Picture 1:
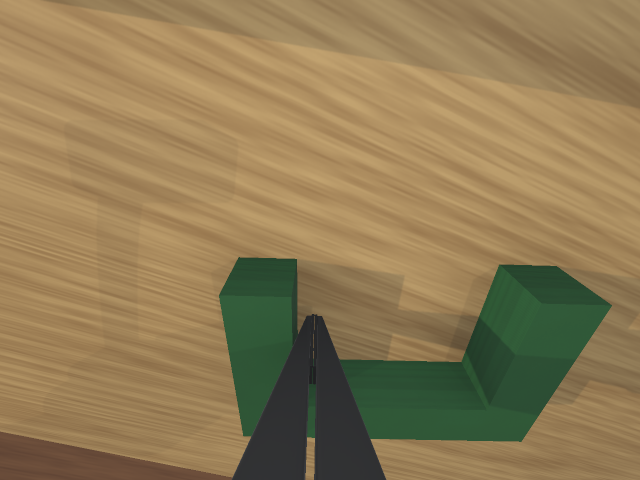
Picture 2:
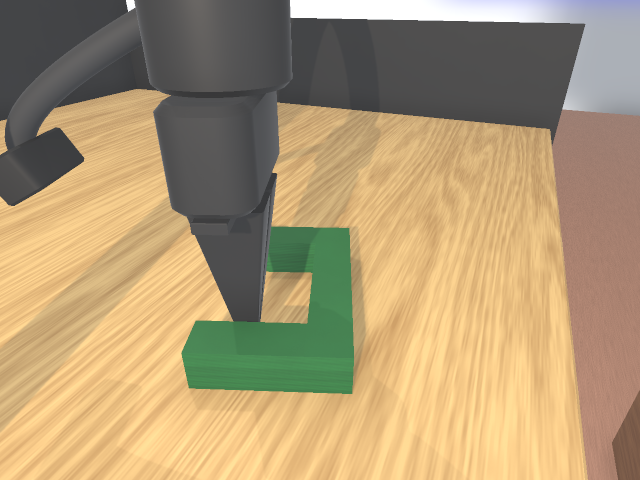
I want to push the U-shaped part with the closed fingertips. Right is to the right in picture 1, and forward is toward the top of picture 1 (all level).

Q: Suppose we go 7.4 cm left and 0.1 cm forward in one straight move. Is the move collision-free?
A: No.
